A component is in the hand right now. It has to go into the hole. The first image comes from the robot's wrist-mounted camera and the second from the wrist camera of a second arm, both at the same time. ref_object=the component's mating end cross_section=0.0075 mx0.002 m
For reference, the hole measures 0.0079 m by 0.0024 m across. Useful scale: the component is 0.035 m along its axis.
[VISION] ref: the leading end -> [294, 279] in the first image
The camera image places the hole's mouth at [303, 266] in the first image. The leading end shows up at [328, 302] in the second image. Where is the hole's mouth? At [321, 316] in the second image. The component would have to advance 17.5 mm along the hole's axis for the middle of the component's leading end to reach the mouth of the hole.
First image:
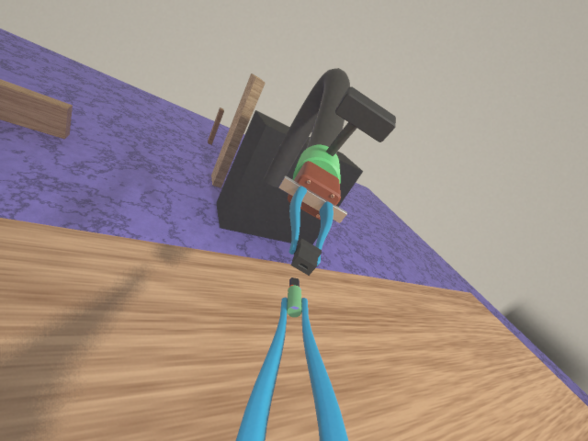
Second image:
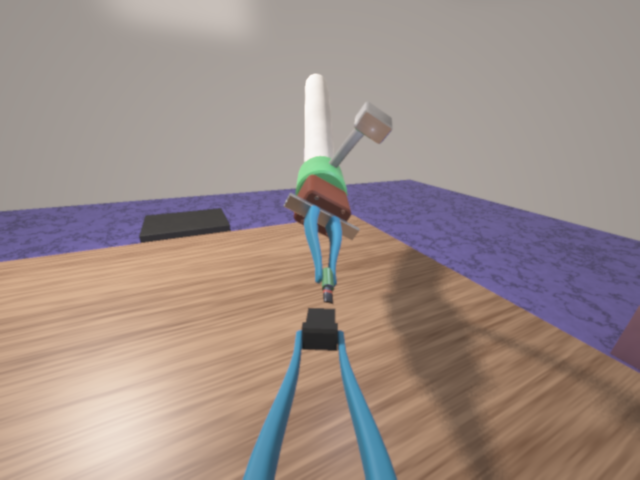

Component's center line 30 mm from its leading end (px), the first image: [294, 306]
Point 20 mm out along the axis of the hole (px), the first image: [299, 283]
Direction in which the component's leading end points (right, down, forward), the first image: [0.01, -0.34, 0.94]
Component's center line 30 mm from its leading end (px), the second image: [327, 275]
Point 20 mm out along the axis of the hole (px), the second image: [323, 299]
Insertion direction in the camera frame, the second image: [-0.06, 0.32, -0.95]
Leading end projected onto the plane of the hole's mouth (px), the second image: [328, 317]
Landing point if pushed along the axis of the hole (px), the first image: [298, 264]
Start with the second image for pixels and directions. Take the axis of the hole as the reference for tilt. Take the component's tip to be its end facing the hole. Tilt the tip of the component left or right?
Left
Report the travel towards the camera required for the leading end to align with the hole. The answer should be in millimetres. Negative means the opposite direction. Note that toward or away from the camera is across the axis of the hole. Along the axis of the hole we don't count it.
0
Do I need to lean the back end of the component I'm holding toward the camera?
No.
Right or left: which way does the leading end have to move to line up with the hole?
Left
